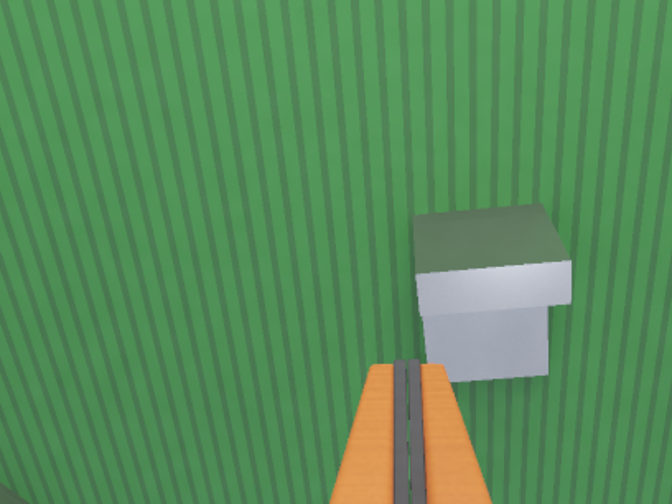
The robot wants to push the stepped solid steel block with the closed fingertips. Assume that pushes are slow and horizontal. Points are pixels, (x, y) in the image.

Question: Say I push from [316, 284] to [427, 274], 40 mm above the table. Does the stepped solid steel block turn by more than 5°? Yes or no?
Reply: Yes

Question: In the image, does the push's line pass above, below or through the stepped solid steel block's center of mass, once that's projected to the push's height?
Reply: Above it

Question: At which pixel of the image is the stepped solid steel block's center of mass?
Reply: [484, 282]

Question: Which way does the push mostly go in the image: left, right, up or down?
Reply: right
